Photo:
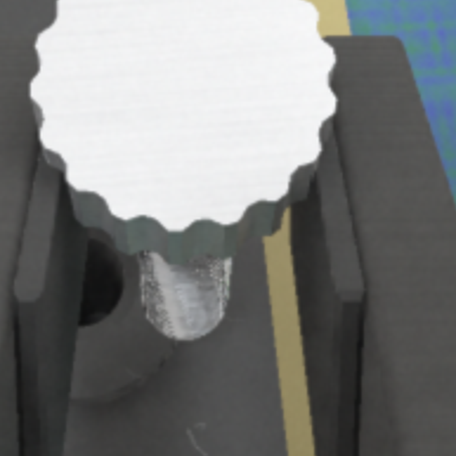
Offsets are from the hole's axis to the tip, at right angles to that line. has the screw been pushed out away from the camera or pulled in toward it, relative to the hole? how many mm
pulled in toward the camera, 6.2 mm
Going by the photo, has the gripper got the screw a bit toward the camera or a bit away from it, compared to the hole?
A bit toward the camera, 6.2 mm.
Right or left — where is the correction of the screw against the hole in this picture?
Left
